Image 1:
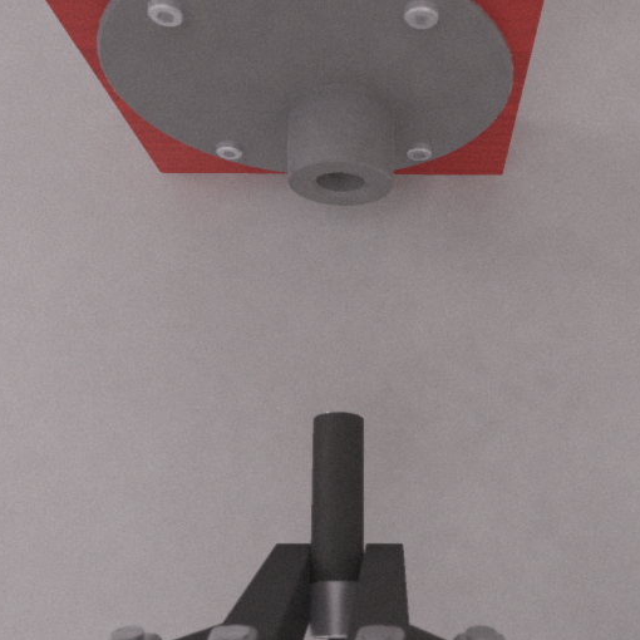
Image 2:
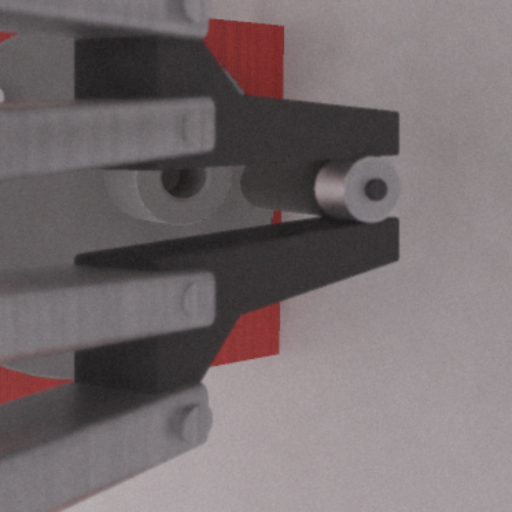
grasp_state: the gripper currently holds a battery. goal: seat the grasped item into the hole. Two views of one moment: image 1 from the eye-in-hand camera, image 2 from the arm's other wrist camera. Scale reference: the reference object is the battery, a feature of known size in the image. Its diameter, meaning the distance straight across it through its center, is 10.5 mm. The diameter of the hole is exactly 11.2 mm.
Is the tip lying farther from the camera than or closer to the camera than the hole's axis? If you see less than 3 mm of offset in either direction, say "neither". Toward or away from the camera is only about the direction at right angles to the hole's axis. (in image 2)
closer
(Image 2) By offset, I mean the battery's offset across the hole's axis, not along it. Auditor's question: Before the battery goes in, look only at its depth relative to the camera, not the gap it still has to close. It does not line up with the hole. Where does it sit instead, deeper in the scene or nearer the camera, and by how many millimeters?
Nearer the camera, 9.7 mm
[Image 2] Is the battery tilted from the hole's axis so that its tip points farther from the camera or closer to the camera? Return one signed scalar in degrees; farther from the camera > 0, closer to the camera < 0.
+7
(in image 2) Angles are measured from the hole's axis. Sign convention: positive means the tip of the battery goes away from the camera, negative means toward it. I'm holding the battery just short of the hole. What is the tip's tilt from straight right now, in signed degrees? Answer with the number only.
7
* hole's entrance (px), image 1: [340, 185]
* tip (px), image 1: [338, 418]
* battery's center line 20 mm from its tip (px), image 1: [337, 514]
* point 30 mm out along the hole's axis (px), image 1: [338, 311]
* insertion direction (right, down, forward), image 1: [0.00, -0.98, 0.17]
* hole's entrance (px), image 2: [186, 175]
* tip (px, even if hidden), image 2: [266, 181]
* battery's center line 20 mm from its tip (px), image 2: [309, 184]
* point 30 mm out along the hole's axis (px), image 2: [247, 181]
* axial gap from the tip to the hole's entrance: 55.7 mm
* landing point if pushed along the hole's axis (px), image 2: [145, 171]
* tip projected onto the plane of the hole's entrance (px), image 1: [343, 166]
